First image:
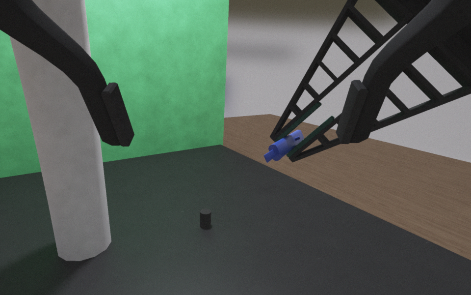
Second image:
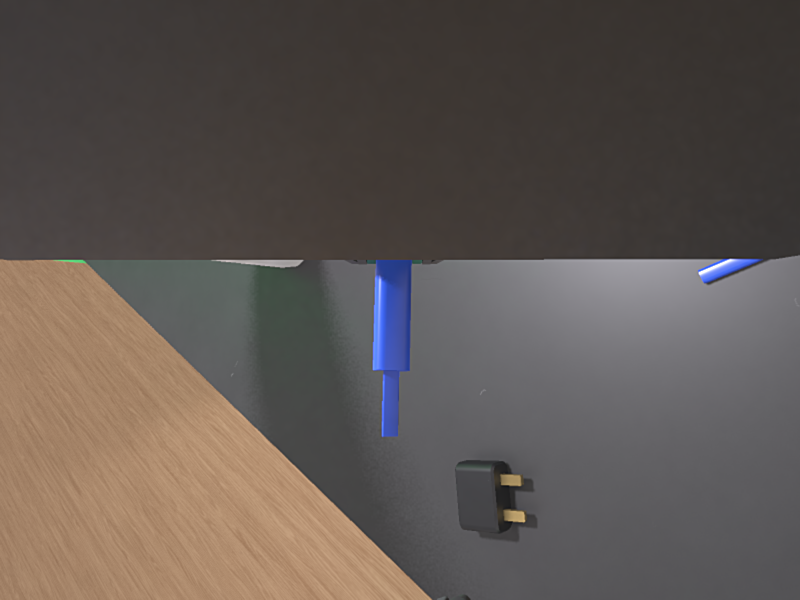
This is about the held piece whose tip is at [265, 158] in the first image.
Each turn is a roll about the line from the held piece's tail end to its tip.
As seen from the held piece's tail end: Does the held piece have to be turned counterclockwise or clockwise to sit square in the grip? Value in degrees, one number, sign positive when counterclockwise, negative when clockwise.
-18

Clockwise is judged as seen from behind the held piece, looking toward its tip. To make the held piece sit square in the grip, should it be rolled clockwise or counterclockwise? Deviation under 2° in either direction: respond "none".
Clockwise

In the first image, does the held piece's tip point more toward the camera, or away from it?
Toward

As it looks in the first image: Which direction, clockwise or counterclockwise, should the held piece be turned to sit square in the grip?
Counterclockwise
